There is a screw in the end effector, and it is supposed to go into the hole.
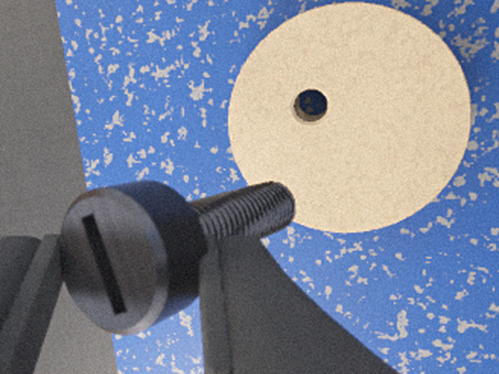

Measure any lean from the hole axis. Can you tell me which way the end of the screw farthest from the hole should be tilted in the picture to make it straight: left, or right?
Right
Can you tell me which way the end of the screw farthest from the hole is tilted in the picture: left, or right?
Left
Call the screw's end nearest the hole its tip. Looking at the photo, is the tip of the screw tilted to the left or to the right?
To the right.
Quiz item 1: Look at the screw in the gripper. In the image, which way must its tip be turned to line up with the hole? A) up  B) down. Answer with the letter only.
A
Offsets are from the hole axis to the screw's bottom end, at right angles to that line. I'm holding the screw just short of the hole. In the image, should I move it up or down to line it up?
up
